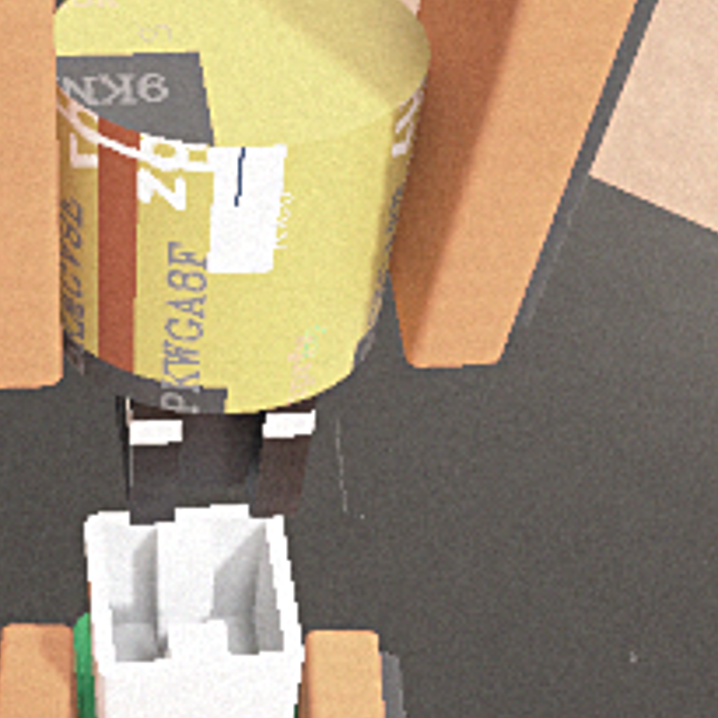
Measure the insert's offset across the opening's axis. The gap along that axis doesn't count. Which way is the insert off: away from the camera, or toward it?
away
